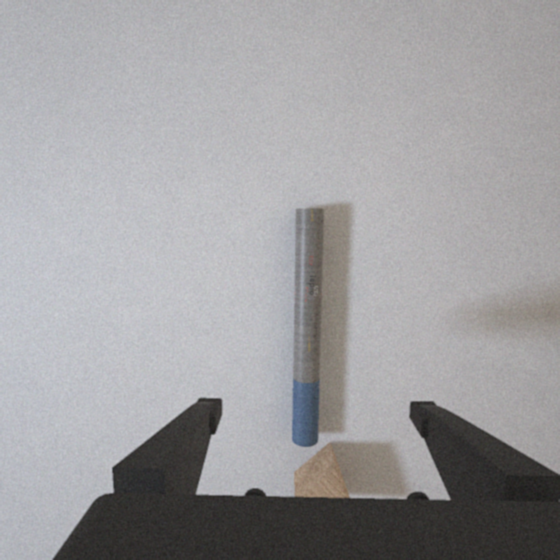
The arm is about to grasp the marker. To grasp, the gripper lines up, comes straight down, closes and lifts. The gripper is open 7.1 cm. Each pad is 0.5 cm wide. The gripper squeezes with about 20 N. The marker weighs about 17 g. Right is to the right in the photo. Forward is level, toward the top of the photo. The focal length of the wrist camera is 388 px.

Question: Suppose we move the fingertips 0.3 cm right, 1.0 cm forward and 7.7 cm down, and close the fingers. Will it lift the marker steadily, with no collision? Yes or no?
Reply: No
